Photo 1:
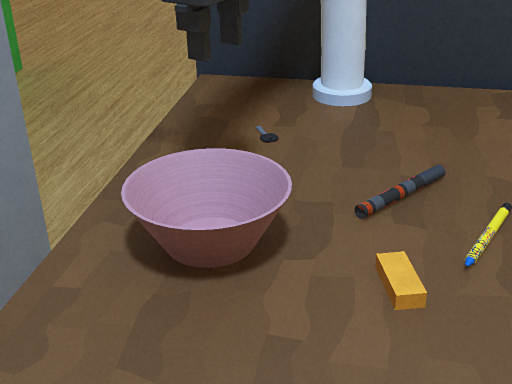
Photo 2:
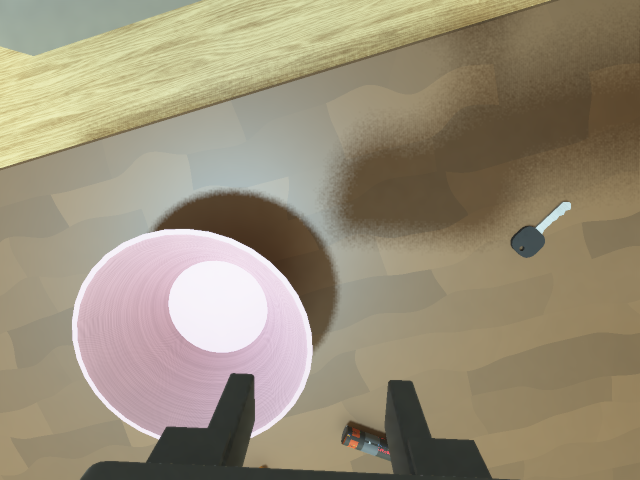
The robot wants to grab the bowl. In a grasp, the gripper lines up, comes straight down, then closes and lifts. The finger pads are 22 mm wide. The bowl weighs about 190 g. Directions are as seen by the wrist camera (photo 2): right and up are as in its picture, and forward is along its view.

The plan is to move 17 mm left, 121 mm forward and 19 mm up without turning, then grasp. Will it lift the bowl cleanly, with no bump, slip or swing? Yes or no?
No

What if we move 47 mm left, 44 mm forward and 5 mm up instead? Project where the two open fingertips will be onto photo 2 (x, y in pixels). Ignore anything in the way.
(177, 351) and (277, 355)

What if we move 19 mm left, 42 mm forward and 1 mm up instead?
(232, 360) and (334, 364)
